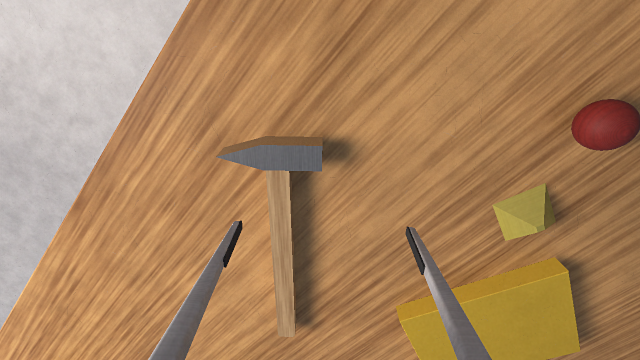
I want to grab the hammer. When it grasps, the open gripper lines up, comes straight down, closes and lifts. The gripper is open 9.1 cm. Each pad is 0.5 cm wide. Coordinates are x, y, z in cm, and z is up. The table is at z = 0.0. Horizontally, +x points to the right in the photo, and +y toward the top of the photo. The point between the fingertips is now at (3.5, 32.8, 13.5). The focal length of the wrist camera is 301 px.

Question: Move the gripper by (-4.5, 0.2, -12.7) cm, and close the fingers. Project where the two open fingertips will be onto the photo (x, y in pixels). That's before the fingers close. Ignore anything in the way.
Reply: (228, 143) and (325, 146)

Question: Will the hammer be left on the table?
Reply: Yes

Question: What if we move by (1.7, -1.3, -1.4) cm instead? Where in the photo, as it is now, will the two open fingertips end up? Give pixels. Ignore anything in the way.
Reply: (278, 228) and (426, 233)

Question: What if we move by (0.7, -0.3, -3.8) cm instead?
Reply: (267, 195) and (402, 200)

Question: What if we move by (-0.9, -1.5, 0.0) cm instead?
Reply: (230, 246) and (387, 251)

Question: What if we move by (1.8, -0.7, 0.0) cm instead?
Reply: (274, 234) and (435, 240)

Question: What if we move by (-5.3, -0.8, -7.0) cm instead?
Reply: (197, 180) and (314, 184)

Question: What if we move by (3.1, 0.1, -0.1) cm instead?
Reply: (298, 221) and (462, 227)

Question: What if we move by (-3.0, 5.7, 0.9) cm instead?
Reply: (155, 129) and (359, 137)

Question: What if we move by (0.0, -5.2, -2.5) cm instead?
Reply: (259, 263) and (388, 268)
